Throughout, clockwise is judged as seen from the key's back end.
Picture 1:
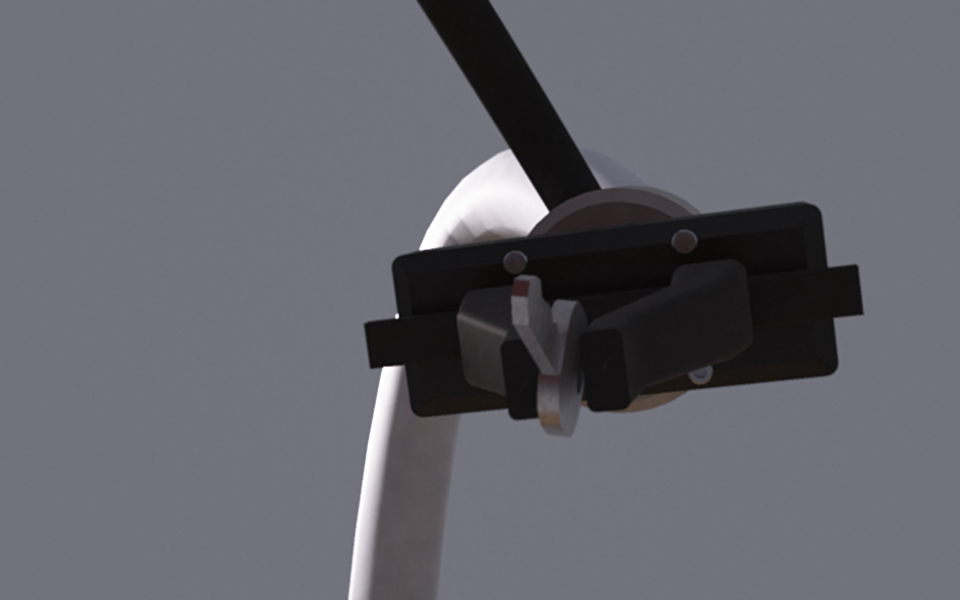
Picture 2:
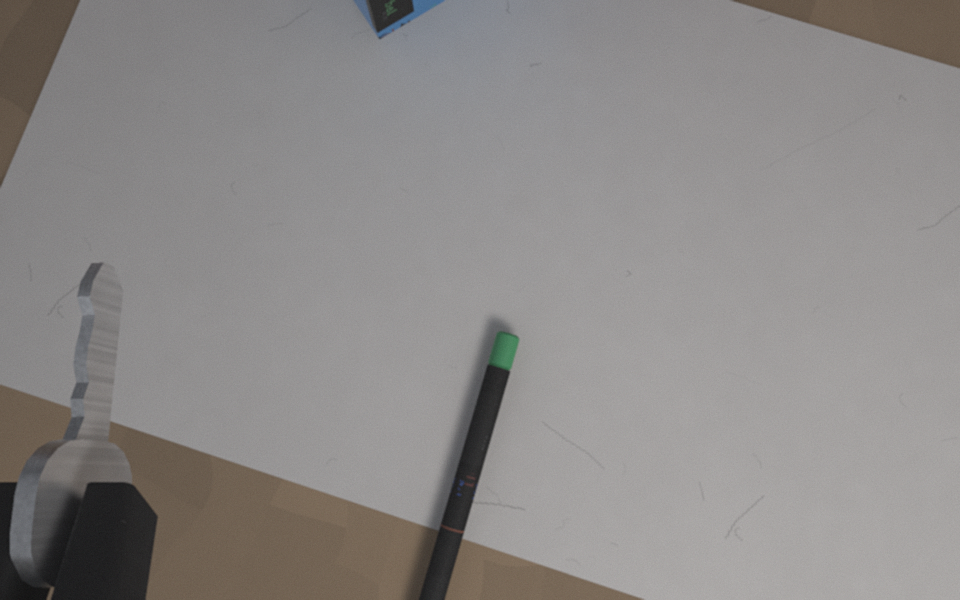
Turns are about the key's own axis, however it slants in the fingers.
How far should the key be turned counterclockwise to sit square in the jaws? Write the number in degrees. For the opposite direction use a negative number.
-12
